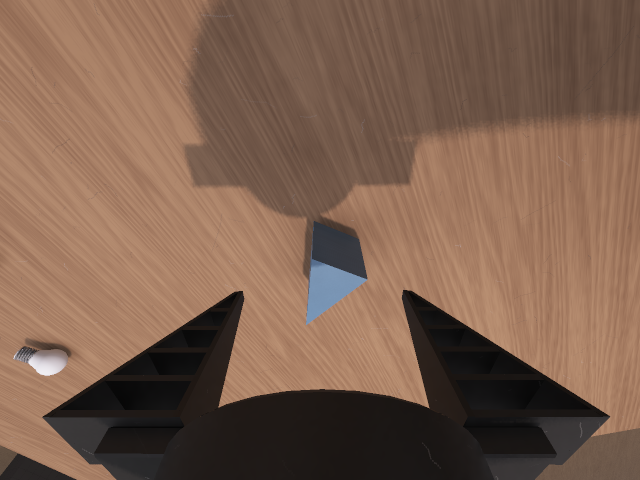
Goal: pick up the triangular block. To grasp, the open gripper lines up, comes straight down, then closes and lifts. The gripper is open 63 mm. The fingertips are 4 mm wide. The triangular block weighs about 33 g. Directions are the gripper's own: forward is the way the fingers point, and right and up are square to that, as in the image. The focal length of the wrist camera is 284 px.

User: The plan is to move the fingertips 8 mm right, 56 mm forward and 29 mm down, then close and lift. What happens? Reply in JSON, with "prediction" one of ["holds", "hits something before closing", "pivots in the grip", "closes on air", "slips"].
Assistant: {"prediction": "holds"}

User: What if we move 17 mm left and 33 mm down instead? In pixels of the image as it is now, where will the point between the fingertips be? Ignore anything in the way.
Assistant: (286, 349)

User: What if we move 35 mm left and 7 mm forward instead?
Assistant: (239, 283)

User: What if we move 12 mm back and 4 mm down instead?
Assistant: (322, 325)

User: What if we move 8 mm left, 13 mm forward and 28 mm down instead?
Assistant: (306, 320)

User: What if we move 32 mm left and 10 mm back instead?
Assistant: (235, 313)

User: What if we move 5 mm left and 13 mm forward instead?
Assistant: (311, 274)

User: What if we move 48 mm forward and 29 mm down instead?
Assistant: (322, 275)
